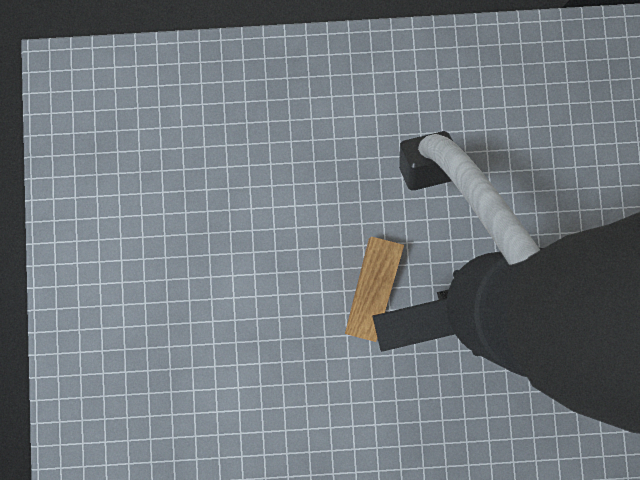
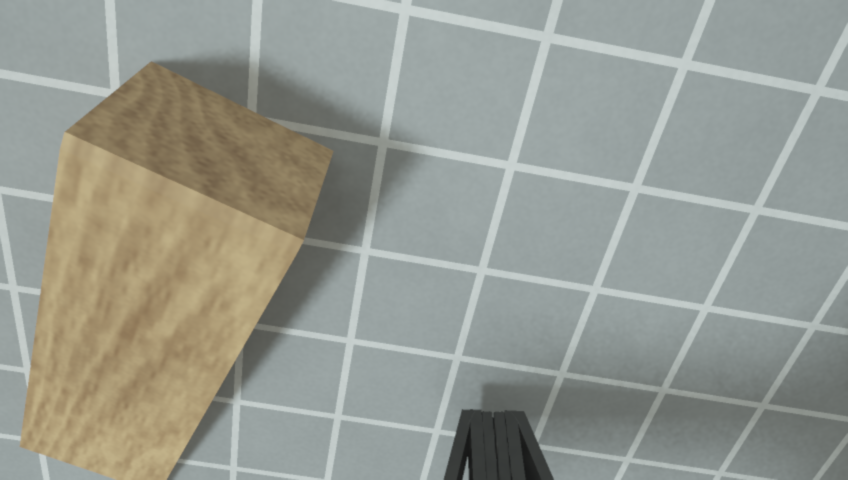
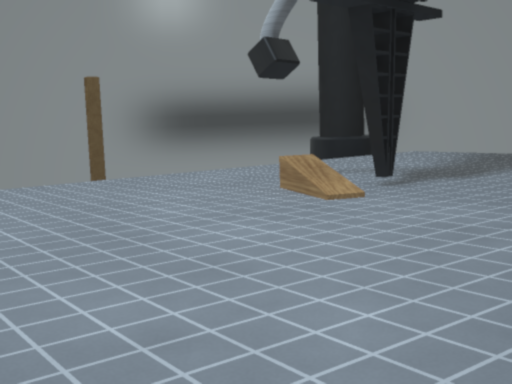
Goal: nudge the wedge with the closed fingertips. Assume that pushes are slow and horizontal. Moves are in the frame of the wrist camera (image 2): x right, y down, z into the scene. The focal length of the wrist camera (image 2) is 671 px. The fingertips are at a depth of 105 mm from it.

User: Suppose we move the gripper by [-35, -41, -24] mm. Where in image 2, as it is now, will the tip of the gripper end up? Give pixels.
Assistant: [218, 147]

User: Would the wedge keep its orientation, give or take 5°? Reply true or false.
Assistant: false

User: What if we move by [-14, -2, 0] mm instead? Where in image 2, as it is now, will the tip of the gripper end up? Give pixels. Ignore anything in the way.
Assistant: [401, 417]
